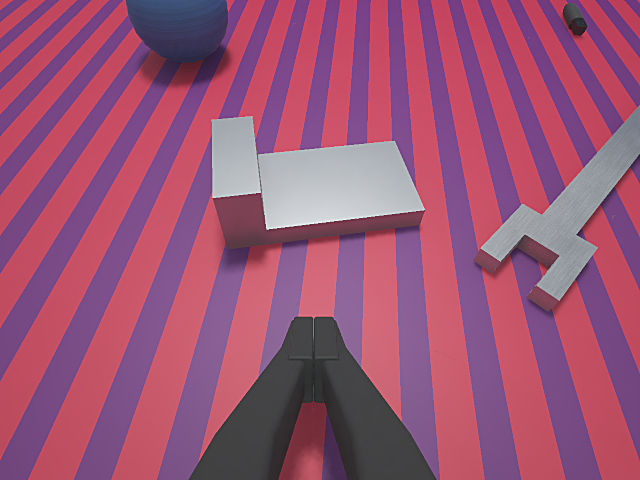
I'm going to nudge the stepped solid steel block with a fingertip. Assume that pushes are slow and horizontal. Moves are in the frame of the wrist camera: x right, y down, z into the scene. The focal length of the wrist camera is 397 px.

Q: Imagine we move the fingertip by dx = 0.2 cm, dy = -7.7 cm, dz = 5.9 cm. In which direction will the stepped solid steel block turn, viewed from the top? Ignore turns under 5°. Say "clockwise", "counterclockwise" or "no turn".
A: counterclockwise
